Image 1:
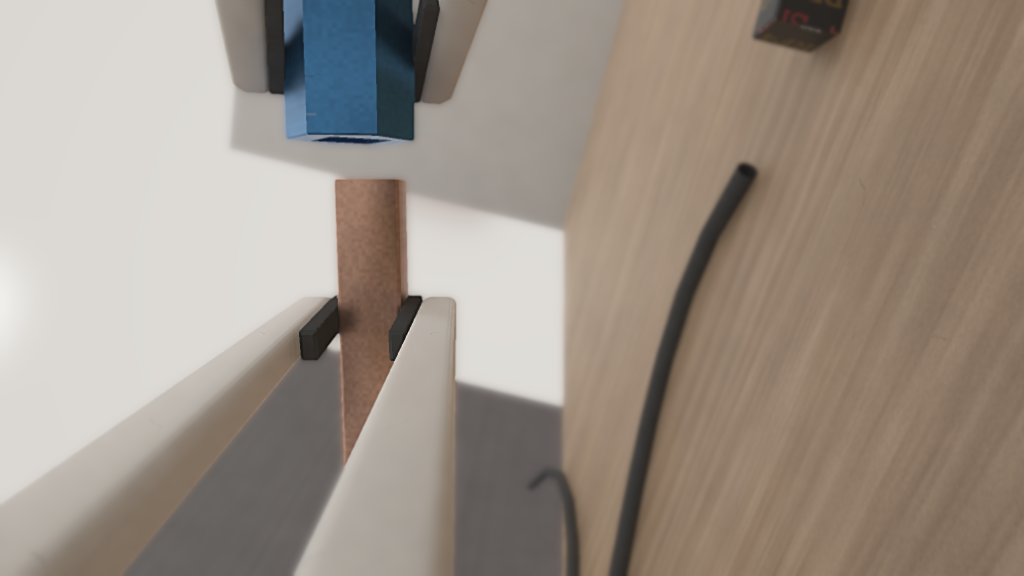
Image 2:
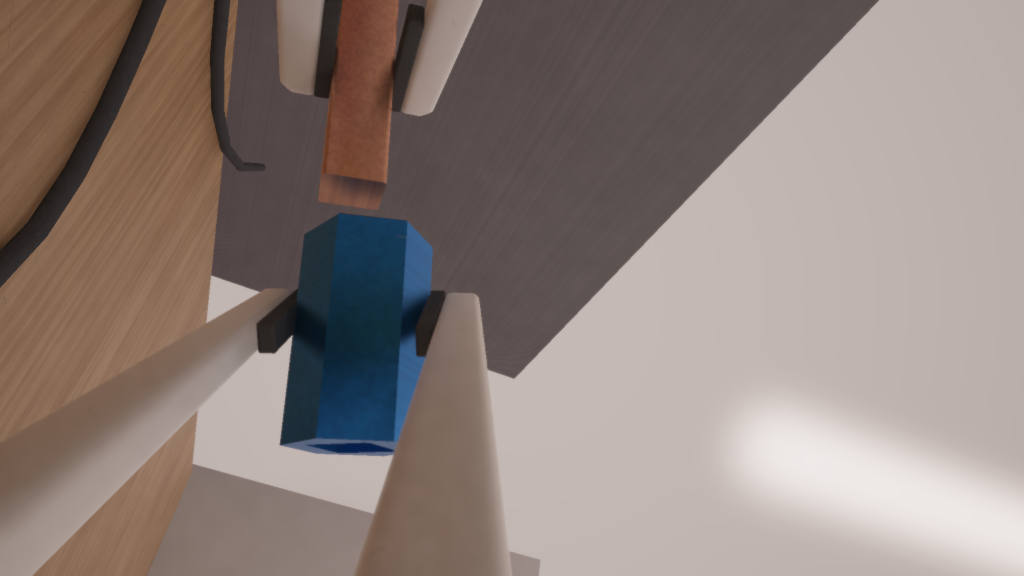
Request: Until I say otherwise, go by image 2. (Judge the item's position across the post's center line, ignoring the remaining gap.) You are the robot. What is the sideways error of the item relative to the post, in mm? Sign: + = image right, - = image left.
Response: +3.4 mm
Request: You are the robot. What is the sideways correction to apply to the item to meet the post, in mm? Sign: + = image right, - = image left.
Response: -3.4 mm
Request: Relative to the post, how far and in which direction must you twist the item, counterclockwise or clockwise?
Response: Twist it 34° clockwise.
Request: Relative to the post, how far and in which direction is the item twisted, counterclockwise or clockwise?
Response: It's twisted 34° counterclockwise.
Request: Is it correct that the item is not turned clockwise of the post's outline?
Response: Yes
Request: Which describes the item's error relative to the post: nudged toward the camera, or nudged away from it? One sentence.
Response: It's nudged away from the camera.
